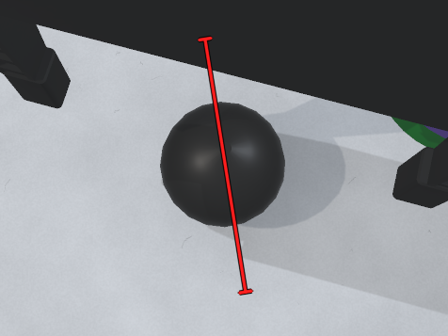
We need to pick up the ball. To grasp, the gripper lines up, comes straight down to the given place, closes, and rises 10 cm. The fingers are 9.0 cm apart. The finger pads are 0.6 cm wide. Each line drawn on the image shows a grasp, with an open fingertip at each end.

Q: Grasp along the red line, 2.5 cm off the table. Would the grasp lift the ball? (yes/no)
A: yes
